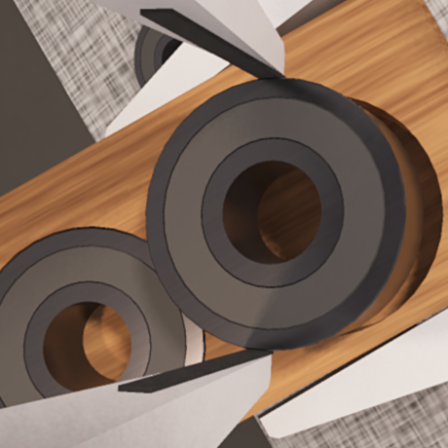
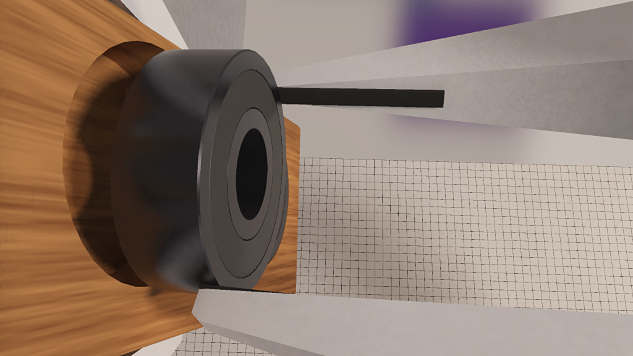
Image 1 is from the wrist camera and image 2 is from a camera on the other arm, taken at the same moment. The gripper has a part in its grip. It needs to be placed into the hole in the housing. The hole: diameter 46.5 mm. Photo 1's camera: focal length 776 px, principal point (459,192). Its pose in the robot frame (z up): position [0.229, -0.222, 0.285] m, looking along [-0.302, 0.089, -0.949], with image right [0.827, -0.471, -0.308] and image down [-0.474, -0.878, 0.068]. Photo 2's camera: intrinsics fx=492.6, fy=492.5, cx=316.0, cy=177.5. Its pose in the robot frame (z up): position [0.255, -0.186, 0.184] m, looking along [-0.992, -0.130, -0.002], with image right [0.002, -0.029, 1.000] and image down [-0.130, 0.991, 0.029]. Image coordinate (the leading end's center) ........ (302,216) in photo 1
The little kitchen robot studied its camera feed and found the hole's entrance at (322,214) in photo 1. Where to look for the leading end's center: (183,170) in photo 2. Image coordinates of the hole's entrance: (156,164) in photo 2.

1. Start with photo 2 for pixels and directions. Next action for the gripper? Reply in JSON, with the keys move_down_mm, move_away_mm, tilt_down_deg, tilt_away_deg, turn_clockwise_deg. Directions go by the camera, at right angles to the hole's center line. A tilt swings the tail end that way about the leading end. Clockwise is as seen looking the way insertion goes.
{"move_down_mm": -1.2, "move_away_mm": -2.5, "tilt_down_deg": -4, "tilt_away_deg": -4, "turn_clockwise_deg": 0}
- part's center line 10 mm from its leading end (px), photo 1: (281,213)
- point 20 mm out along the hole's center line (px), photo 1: (294,209)
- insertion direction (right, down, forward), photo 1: [0.05, 0.07, 1.00]
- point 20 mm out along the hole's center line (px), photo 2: (251,162)
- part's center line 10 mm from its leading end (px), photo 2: (231,173)
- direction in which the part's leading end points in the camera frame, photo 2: [-0.98, -0.05, 0.21]
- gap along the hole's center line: 4.4 mm
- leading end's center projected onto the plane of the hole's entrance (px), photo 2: (163,170)
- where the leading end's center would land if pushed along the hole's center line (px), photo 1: (308,217)
